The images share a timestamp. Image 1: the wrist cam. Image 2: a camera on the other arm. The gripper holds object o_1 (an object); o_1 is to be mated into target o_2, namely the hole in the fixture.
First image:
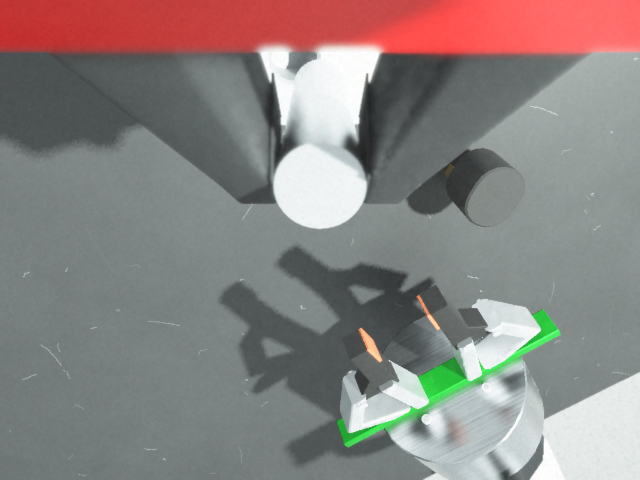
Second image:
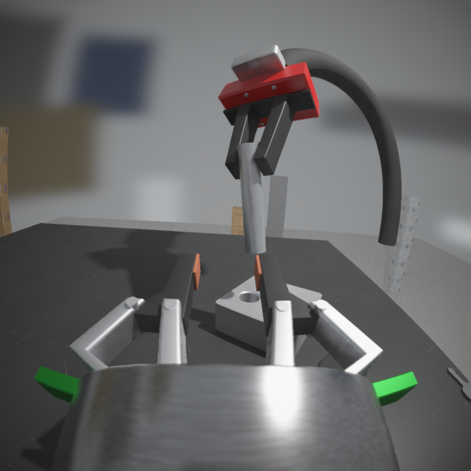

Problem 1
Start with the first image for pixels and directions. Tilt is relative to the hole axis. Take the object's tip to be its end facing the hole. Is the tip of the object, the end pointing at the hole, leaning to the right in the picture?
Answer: Yes
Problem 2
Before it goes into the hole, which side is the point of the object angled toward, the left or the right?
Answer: It's angled toward the right.
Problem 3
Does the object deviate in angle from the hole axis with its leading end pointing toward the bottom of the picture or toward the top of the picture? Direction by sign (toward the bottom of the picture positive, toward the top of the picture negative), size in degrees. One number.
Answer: 4
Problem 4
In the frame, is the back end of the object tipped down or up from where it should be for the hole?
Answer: up
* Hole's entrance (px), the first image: [294, 58]
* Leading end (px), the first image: [319, 86]
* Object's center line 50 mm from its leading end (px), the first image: [319, 124]
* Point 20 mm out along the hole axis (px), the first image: [302, 70]
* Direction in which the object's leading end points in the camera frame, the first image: [0.00, -0.46, 0.89]
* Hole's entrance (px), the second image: [249, 296]
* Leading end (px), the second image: [255, 251]
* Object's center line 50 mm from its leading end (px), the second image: [251, 196]
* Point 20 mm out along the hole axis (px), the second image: [250, 278]
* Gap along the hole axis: 47 mm
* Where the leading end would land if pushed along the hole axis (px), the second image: [251, 296]
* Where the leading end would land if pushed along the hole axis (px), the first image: [300, 56]
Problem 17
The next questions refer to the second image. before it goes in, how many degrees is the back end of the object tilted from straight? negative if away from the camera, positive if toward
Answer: -8°
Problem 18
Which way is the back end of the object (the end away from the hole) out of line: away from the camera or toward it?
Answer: Away from the camera
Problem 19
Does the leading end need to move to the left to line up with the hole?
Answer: Yes
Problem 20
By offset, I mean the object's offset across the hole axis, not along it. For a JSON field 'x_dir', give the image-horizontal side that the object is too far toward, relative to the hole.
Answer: right
